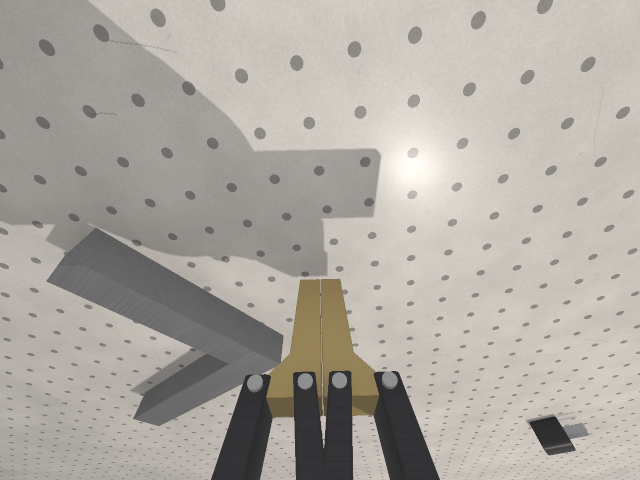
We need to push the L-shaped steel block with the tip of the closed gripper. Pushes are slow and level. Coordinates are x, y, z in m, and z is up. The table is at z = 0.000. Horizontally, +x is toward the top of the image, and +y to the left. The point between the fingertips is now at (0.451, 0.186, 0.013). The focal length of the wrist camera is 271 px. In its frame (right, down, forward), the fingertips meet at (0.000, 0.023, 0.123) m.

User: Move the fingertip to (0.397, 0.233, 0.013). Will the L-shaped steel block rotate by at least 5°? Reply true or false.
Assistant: true
